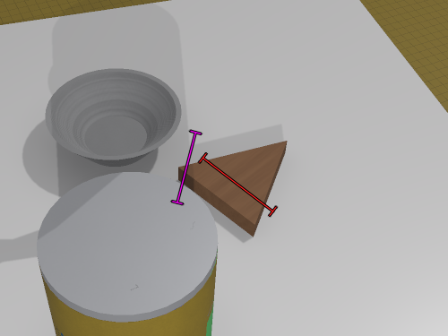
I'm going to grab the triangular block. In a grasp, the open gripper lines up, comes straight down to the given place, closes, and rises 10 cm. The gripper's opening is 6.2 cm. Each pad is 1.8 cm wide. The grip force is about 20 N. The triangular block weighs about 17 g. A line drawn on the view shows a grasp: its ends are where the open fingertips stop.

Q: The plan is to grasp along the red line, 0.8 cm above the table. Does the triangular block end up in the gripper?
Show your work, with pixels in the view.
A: Open fingertips: (202, 157) and (272, 211)
Way in: clear.
The fingers overlap it by 0.4 cm from their tips.
Width at the pads: 5.4 cm
Once gripped, the pads press on it about 25° from head-on.
Weight: about 17 g
Center of mass: (239, 182), 0.4 cm horizontally from the middle of where it's gripped
The pads can hold that.
Answer: Yes.
